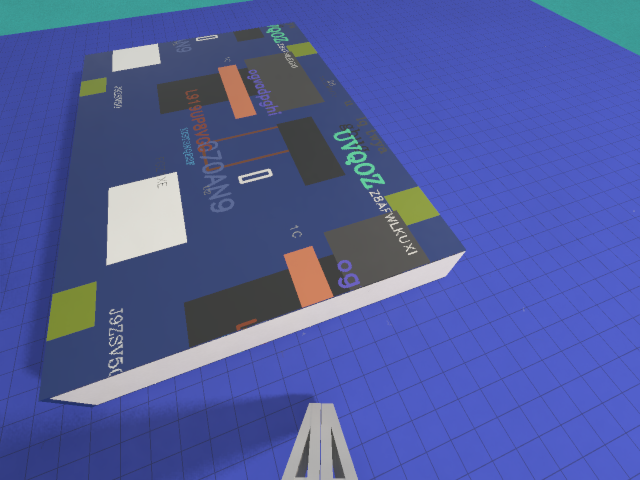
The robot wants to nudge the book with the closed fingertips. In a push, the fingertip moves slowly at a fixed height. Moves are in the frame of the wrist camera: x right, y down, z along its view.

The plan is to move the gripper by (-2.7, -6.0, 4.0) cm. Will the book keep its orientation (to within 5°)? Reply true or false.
true
